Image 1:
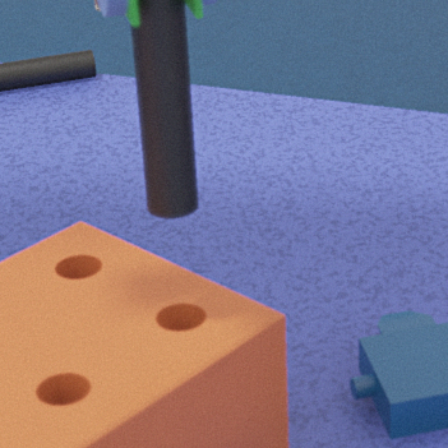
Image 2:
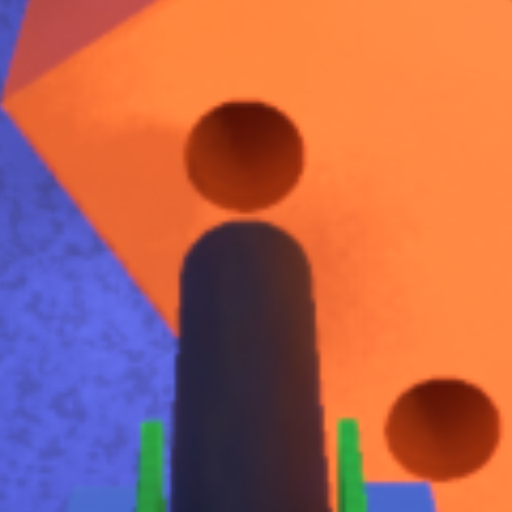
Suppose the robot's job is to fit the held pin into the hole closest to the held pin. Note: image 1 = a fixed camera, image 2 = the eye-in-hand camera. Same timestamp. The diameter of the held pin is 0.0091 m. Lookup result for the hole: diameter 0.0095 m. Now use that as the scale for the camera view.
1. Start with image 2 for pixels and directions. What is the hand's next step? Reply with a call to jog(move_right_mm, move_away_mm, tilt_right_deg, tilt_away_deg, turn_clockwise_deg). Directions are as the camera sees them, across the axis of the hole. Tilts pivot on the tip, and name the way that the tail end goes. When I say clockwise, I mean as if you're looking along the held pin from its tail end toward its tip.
jog(0.0, 0.0, 0, 0, 0)
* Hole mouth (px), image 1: (181, 317)
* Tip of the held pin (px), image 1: (172, 206)
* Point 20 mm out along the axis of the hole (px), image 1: (174, 223)
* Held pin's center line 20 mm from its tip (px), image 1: (164, 102)
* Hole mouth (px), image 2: (244, 156)
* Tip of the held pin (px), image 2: (246, 280)
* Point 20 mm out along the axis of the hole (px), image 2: (245, 259)
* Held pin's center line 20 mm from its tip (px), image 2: (248, 417)
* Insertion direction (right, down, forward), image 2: [0.01, -0.33, 0.94]
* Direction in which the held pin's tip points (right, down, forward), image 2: [0.00, -0.33, 0.94]
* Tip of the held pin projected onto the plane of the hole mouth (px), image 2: (244, 156)
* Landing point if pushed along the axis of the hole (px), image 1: (181, 317)
